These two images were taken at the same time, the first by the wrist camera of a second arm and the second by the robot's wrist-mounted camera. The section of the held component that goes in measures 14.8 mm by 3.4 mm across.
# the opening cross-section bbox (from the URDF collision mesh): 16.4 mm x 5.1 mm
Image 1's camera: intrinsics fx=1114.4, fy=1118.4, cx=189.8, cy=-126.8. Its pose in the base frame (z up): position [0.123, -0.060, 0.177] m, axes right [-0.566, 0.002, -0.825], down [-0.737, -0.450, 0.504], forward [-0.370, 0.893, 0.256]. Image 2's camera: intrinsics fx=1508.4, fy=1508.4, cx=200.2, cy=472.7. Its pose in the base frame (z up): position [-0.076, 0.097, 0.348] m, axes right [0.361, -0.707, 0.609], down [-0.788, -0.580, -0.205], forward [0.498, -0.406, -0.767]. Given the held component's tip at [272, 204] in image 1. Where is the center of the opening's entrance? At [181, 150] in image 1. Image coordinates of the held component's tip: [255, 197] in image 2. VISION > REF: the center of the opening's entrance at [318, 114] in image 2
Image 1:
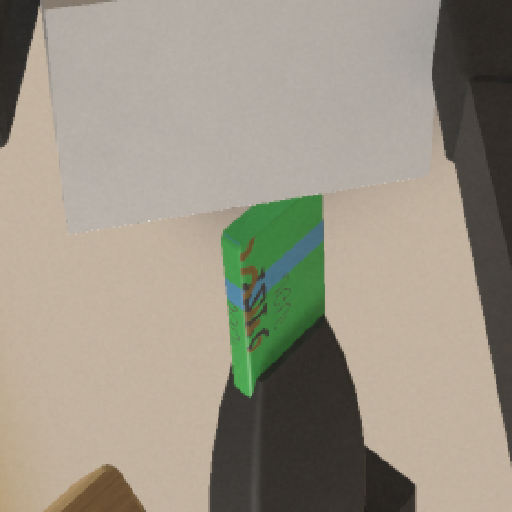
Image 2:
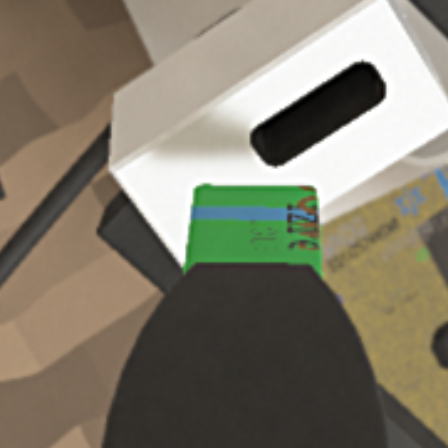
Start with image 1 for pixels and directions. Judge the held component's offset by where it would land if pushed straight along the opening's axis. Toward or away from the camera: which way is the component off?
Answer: Away from the camera

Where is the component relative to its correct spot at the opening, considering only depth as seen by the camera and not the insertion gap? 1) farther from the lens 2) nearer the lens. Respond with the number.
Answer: 1

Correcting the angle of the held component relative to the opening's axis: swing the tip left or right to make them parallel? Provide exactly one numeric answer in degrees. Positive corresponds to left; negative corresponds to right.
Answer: -3

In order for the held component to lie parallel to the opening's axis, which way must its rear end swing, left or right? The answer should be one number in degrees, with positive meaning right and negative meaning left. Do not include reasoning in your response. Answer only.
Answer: -3

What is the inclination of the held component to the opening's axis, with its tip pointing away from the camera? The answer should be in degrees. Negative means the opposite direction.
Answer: -3

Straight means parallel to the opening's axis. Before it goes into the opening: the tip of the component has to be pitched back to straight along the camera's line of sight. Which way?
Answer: Away from the lens

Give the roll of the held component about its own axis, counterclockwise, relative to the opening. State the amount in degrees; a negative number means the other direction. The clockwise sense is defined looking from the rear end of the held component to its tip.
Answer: -33

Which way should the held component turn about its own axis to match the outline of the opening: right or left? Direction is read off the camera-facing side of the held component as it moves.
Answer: Left
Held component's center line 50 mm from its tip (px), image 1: [287, 465]
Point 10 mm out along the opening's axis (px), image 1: [183, 217]
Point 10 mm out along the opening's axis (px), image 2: [325, 145]
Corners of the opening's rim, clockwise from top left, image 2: [249, 135], [365, 60], [387, 94], [272, 167]
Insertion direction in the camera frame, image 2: [-0.02, -0.55, 0.83]
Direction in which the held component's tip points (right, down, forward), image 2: [0.05, -0.55, 0.83]
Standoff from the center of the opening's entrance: 0.0090 m
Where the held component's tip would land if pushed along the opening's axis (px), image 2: [251, 168]
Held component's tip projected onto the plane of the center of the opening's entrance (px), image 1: [272, 143]

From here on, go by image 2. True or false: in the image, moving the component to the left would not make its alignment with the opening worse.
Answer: False
